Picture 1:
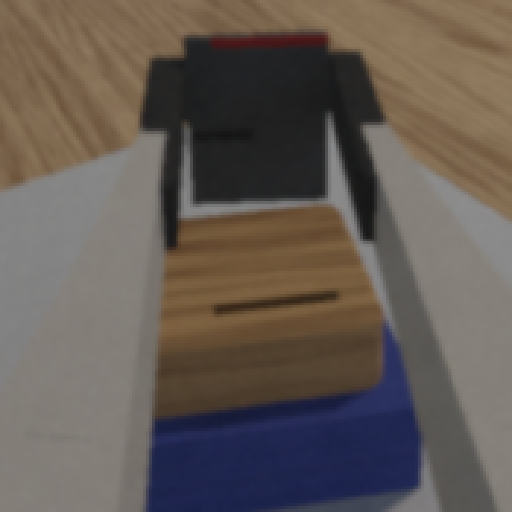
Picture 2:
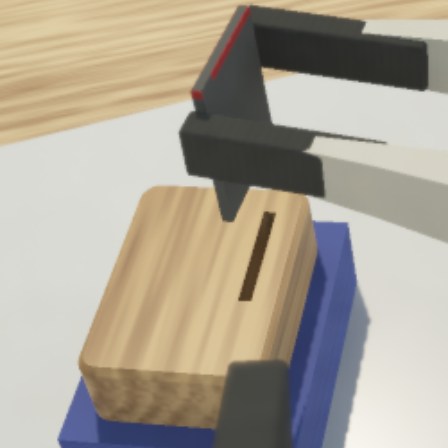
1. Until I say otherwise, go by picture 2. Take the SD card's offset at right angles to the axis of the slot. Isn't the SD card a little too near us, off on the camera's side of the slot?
Yes
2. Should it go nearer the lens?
No
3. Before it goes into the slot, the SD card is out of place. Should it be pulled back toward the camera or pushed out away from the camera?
Pushed out
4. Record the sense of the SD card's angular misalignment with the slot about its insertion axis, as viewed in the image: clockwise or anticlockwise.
clockwise
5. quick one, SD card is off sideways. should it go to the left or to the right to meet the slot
to the left
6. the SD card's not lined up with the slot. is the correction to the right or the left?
to the left
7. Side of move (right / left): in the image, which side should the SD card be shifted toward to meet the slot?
Left
